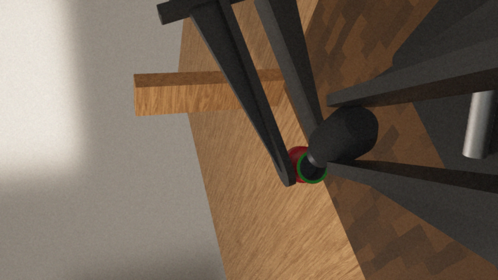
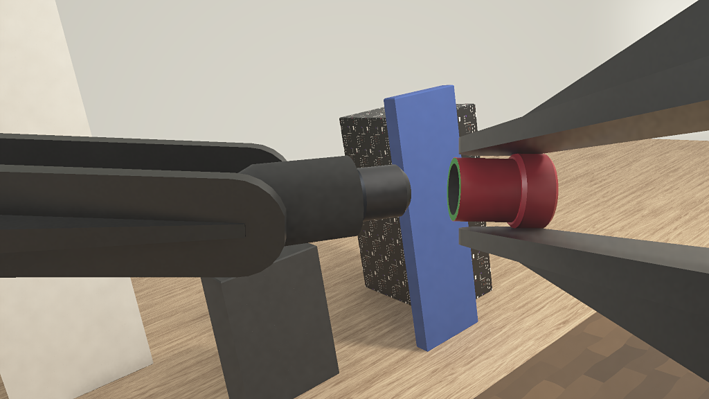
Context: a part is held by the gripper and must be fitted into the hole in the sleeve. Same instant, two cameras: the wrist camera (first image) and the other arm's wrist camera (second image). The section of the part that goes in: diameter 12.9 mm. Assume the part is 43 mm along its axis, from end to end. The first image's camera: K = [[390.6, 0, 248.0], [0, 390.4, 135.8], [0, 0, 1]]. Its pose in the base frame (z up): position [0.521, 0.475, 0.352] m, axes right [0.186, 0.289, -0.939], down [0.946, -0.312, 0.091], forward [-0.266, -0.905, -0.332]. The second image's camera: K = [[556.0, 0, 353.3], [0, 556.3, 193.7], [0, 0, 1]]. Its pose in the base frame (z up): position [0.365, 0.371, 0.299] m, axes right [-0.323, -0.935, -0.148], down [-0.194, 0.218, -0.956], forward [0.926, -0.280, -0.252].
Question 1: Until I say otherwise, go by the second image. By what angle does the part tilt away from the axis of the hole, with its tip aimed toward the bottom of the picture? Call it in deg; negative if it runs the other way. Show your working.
Tip at (403, 189)
20 mm back along its center line: (325, 198)
If it were straight, that would be at (322, 187)
The difference has a component of 10.6 px toward the bottom of the picture
At about 4.16 px/mm, that's 10.6 / 4.16 = 2.5 mm
Its back end leans asin(2.5 / 20) = 7° that way, so its tip points toward the top of the picture
Answer: -7
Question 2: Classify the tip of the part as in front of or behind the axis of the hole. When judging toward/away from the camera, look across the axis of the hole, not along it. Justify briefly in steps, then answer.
The second image: tip at (403, 189), hole at (453, 189)
The first image: tip at (318, 154), hole at (312, 167)
Let g be the gap along the axis, d the offset away from the second image's camera, and s the offset downward in the second image
s ≈ 0.4 mm
In the second image it looks 12.1 mm out along the axis: 0.98 g + 0.21 d = 12.1
In the first image it looks -6.0 mm across the axis (down is positive): 0.84 d - 0.54 s = -6.0
Solving: g = 13.8 mm, d = -6.9 mm
Answer: in front
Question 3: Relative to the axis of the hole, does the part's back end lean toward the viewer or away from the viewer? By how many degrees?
toward, 16°
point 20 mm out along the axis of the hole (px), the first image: (327, 170)
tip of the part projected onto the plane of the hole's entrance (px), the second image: (459, 191)
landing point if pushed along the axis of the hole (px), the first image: (309, 153)
